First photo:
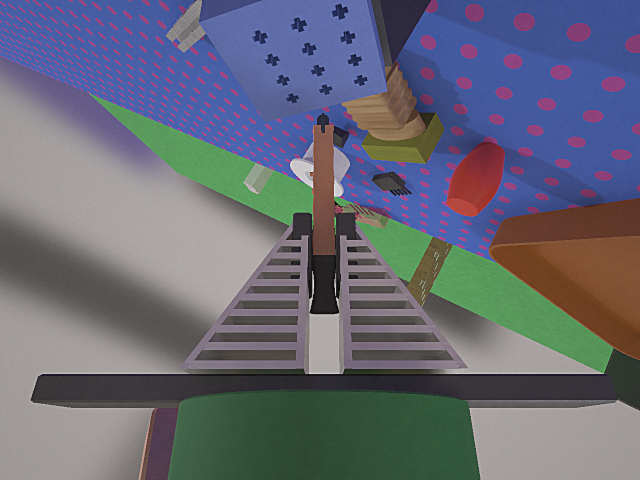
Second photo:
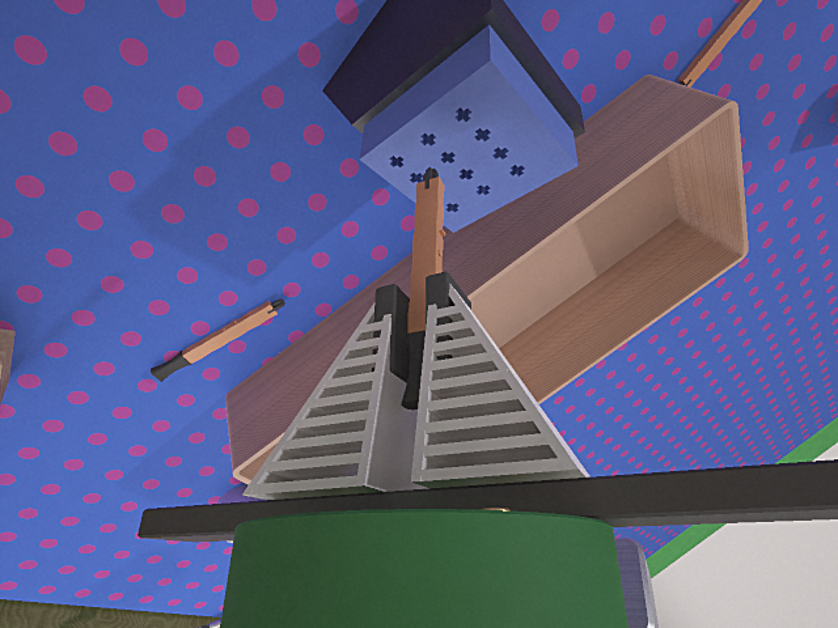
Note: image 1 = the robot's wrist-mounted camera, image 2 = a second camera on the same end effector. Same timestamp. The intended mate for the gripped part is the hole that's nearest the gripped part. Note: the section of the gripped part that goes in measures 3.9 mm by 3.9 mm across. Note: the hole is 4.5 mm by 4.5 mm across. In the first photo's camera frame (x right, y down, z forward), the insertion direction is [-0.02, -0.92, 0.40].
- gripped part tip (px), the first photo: (323, 115)
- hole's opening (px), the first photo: (325, 89)
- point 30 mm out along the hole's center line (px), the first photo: (327, 161)
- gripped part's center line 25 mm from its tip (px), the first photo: (323, 180)
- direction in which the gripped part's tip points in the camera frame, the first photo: [-0.01, -0.93, 0.38]
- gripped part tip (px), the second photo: (431, 170)
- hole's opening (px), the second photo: (428, 139)
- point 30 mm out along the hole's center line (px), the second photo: (424, 223)
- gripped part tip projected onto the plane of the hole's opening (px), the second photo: (432, 139)
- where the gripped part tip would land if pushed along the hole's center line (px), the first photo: (322, 88)

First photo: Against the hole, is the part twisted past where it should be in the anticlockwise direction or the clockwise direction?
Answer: clockwise

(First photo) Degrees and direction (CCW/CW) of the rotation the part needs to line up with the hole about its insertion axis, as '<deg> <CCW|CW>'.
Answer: 18 CCW

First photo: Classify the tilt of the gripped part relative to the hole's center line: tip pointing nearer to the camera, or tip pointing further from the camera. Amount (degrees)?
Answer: 1 degree nearer

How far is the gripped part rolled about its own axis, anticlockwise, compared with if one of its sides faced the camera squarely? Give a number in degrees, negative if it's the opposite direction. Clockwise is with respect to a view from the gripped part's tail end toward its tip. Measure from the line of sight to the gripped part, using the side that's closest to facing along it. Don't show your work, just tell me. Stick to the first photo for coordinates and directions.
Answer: 0

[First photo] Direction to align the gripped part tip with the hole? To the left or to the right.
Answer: right

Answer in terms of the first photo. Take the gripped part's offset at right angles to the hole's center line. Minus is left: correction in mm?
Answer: 1 mm

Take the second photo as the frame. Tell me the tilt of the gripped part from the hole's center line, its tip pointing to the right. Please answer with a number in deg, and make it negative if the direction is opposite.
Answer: 0
